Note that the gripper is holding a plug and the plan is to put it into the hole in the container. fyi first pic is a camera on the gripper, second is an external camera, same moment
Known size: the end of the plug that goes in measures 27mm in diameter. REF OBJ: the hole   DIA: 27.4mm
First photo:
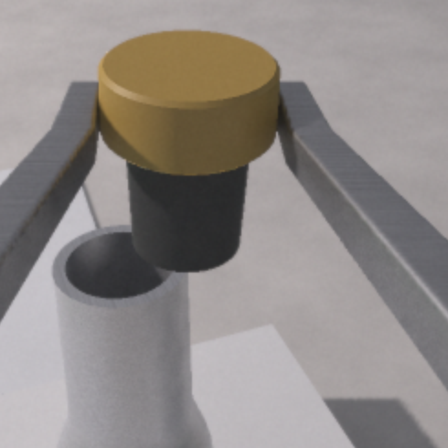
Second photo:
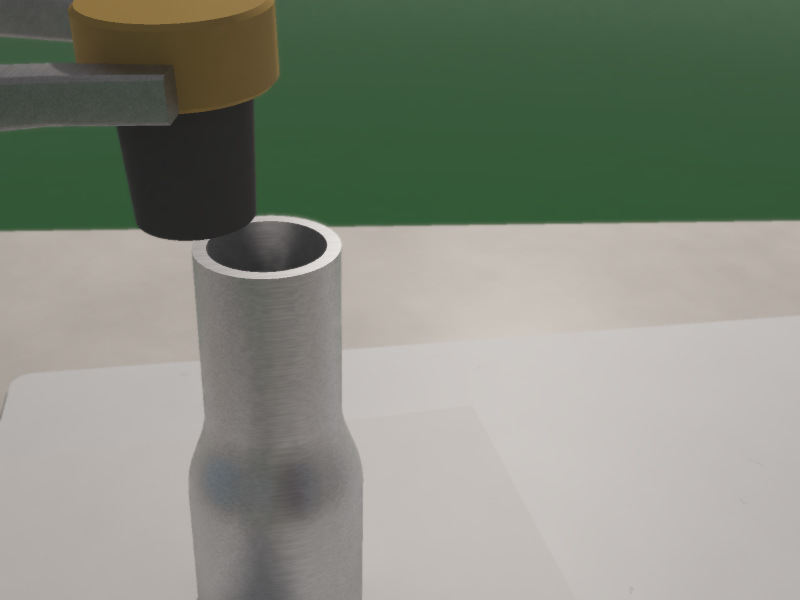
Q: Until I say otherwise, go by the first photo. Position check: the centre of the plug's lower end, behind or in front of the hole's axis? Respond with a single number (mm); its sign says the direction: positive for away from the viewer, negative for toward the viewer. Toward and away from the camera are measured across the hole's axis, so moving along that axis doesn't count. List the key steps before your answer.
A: The first photo: tip at (186, 238), hole at (119, 263)
The second photo: tip at (196, 213), hole at (267, 245)
Let g be the gap along the axis, d the offset away from the first photo's camera, and s the offset to the right in the first photo
s ≈ 16.2 mm
In the first photo it looks 4.2 mm out along the axis: 0.81 g + 0.59 d - 0.03 s = 4.2
In the second photo it looks -14.2 mm across the axis (right is positive): 0.99 d - 0.16 s = -14.2
Solving: g = 14.3 mm, d = -11.7 mm
=> -11.7
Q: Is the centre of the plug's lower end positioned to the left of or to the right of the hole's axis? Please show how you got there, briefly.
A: Tip at (186, 238), hole at (119, 263)
Gap along the axis ≈ 14.4 mm
Pushed straight in, it lands at (188, 289)
Its miss has a component of 66.6 px to the right
Scale that way ≈ 4.1 px/mm
Offset = 66.6 / 4.1 = 16.2 mm
=> right
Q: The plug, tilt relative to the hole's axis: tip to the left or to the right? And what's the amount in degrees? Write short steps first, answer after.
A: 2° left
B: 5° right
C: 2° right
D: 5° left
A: Tip at (186, 238)
30 mm back along its center line: (188, 123)
If it were straight, that would be at (181, 122)
The difference has a component of 5.9 px to the right
At about 4.65 px/mm, that's 5.9 / 4.65 = 1.3 mm
Its rear end leans asin(1.3 / 30) = 2° that way, so its tip points to the left
=> A
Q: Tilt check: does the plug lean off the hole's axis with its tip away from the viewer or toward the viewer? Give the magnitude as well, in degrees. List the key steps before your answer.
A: Tip at (186, 238)
30 mm back along its center line: (188, 123)
If it were straight, that would be at (181, 122)
The difference has a component of 1.6 px toward the viewer
At about 2.14 px/mm, that's 1.6 / 2.14 = 0.7 mm
Its rear end leans asin(0.7 / 30) = 1° that way, so its tip points away from the viewer
=> away, 1°
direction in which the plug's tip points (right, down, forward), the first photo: [0.00, 0.90, 0.43]
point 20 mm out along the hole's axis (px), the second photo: (263, 162)
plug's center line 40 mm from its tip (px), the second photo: (174, 21)
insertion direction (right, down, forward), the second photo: [-0.02, 0.88, 0.47]
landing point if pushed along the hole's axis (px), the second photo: (201, 275)
